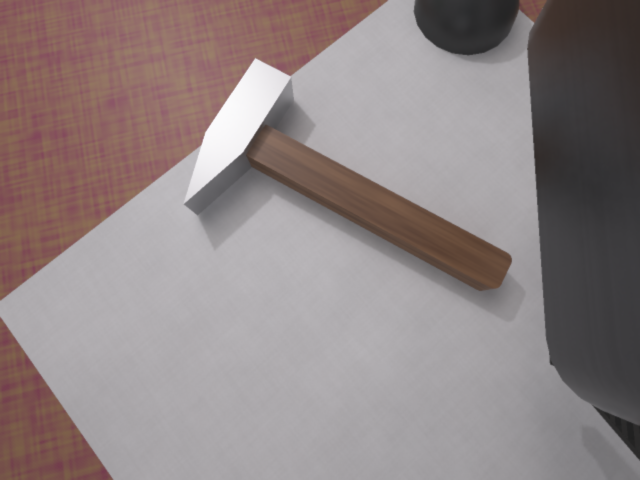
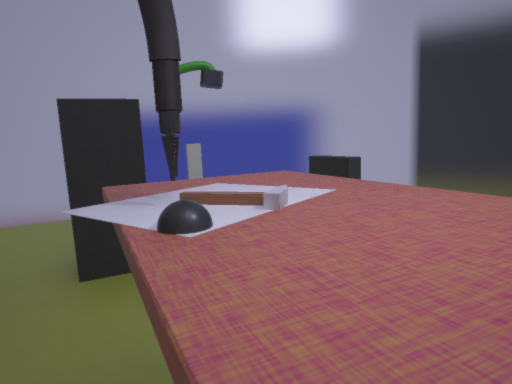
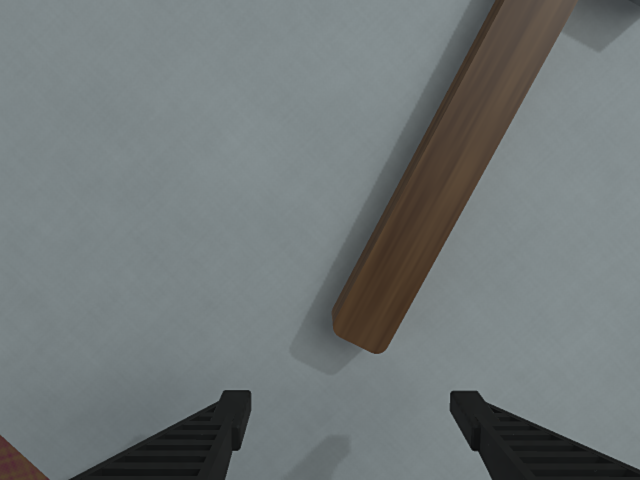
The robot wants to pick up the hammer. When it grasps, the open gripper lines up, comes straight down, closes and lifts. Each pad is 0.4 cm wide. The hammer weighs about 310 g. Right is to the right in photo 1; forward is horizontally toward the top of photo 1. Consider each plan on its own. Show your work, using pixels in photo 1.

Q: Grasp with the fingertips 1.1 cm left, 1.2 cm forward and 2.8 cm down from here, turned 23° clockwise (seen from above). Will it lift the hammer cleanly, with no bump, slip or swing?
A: Open fingertips: (474, 310) and (515, 209)
Their height above the table: 1.2 cm
Way in: clear.
The fingers overlap it by 0.6 cm from their tips.
Width at the pads: 2.0 cm
Once gripped, the pads press on it head-on.
Weight: about 310 g
Center of mass: (255, 137), 14.5 cm horizontally from the middle of where it's gripped
That's more twist than the pads can resist.
Answer: No

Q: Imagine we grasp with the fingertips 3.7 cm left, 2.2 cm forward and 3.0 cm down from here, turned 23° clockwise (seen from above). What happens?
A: Open fingertips: (423, 289) and (465, 191)
Their height above the table: 1.0 cm
Way in: clear.
The fingers overlap it by 0.7 cm from their tips.
Width at the pads: 2.0 cm
Once gripped, the pads press on it head-on.
Weight: about 310 g
Center of mass: (255, 137), 11.8 cm horizontally from the middle of where it's gripped
That's more twist than the pads can resist.
Answer: It swings in the fingers, since they grip too far from its center of mass.
